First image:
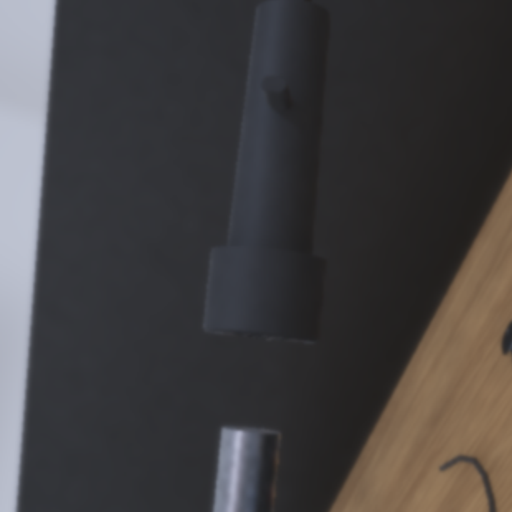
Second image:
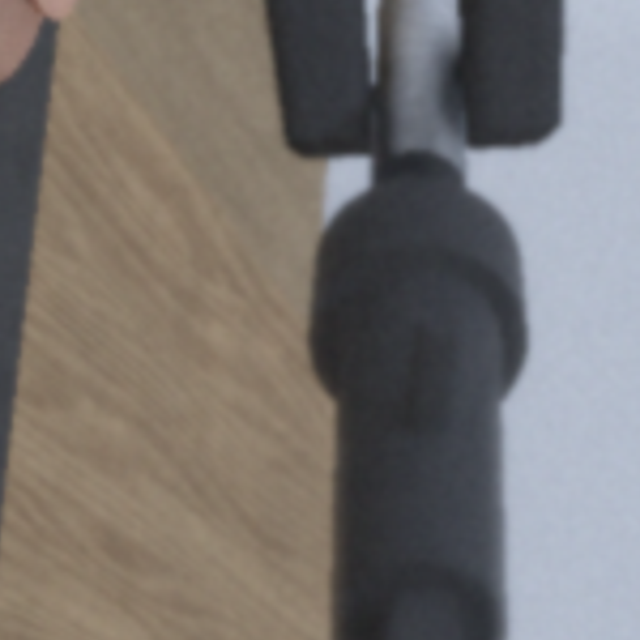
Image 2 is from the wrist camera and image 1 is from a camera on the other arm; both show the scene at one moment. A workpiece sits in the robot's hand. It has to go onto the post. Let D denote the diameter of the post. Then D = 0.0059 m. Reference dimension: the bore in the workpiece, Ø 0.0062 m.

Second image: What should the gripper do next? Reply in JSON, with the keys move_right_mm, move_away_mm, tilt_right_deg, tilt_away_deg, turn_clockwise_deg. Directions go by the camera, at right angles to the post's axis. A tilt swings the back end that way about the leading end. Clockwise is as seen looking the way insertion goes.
{"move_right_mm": 0.0, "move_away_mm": 0.0, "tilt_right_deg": 0, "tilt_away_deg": 0, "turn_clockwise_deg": 0}
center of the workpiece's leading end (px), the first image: (261, 337)
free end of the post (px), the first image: (251, 430)
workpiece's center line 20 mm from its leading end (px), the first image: (280, 141)
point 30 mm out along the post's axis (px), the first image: (281, 135)
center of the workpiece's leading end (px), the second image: (418, 267)
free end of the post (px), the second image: (418, 193)
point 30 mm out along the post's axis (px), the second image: (418, 470)
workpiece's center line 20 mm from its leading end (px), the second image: (418, 463)
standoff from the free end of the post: 9.4 mm
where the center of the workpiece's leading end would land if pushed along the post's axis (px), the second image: (418, 193)
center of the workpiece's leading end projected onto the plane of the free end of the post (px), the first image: (251, 430)
